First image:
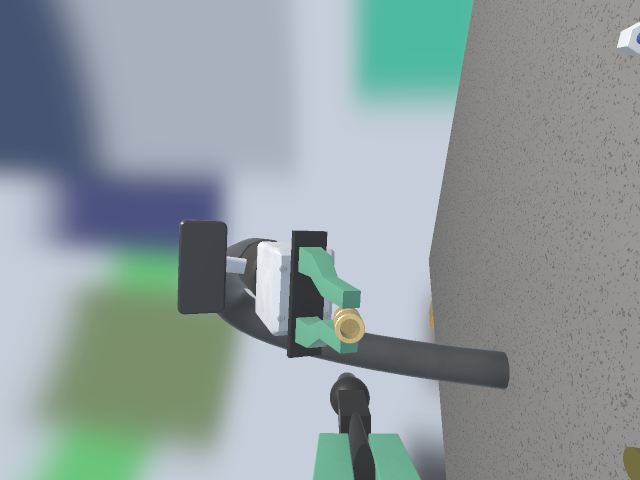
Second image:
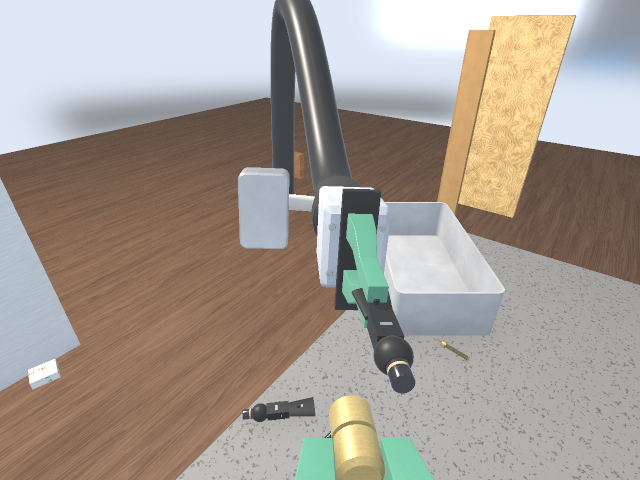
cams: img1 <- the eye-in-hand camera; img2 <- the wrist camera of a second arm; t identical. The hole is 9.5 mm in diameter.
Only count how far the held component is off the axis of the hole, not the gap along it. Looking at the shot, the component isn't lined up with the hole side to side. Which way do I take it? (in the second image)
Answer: Left
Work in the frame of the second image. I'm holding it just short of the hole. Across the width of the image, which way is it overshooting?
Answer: To the right.
